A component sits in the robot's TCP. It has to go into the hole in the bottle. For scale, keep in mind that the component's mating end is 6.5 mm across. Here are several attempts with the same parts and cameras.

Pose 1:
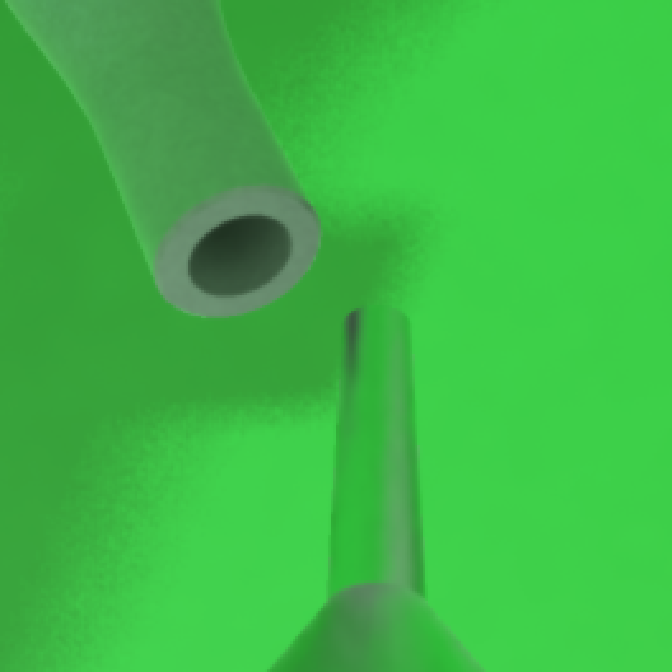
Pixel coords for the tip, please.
[376, 327]

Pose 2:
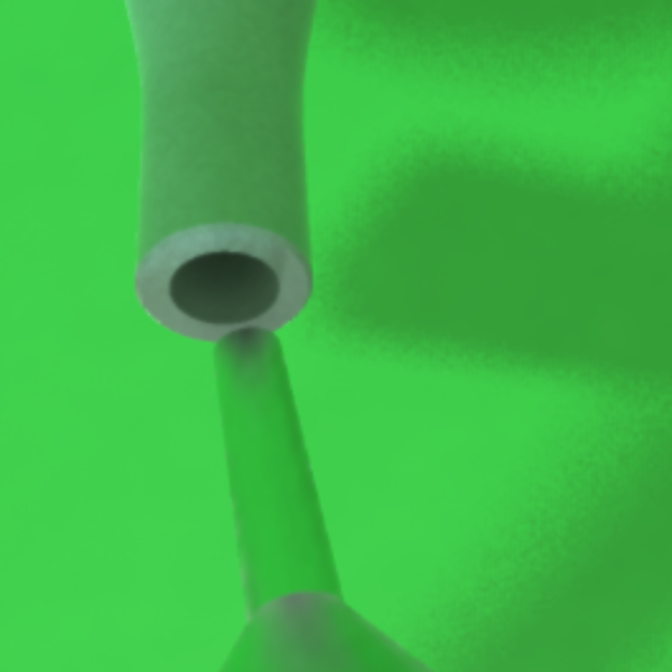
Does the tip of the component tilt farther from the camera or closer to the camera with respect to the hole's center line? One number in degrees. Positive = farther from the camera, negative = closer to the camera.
2
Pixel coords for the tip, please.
[247, 350]

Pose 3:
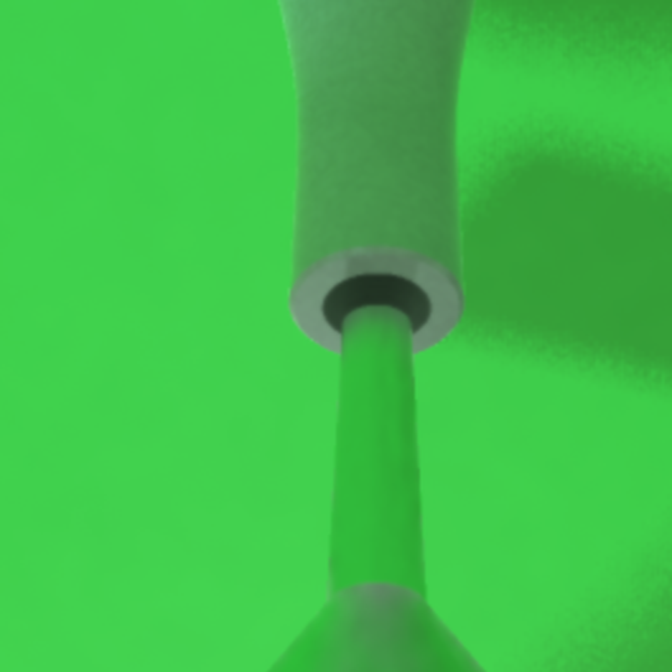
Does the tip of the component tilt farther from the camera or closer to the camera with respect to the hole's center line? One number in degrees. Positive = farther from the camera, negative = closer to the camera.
0
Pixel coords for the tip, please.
[376, 327]

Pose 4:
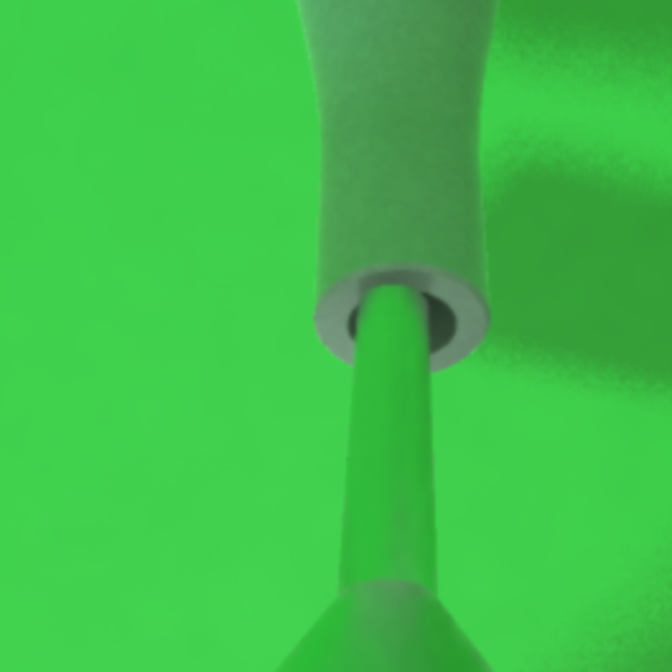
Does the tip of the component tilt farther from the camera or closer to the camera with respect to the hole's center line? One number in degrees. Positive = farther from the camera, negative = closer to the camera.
-4
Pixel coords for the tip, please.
[393, 305]

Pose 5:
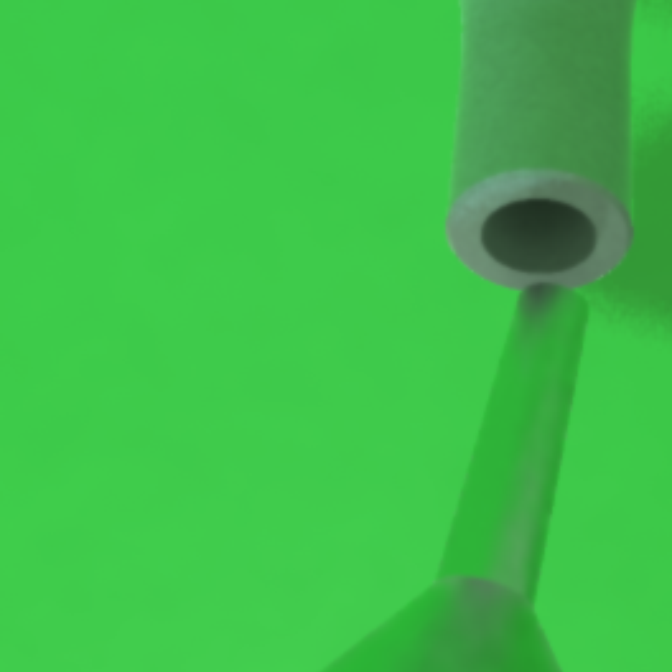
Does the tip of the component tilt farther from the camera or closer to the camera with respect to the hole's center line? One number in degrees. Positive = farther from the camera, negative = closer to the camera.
-3
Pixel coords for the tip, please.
[553, 304]

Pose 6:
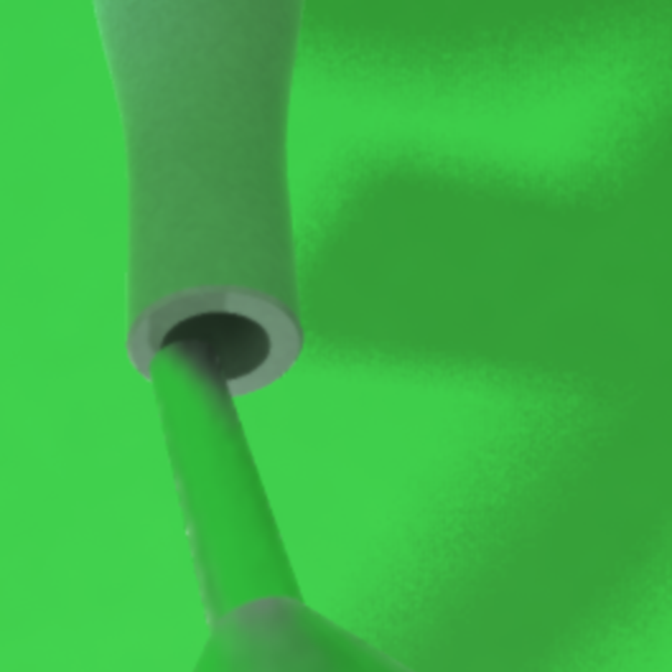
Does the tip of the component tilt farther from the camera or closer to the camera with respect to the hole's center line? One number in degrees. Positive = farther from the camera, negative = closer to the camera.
2
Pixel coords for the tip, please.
[183, 363]

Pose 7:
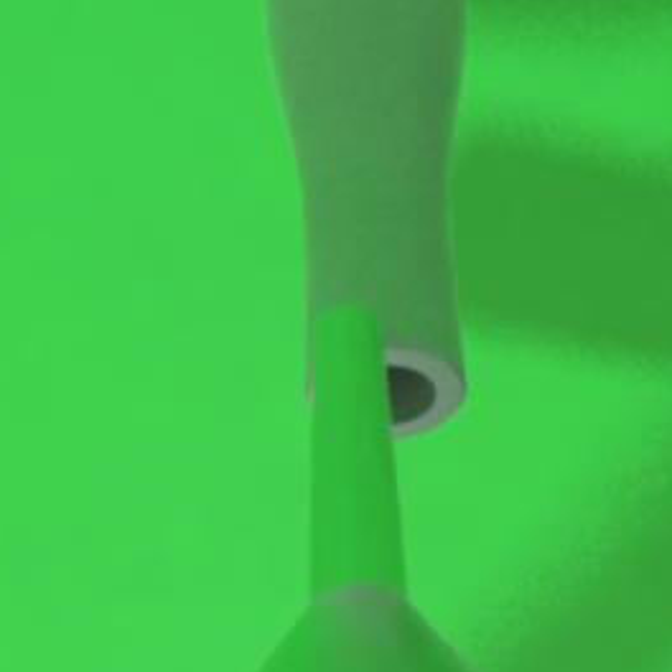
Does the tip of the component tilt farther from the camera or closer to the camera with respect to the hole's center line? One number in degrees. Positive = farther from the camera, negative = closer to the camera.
0
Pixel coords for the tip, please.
[347, 326]
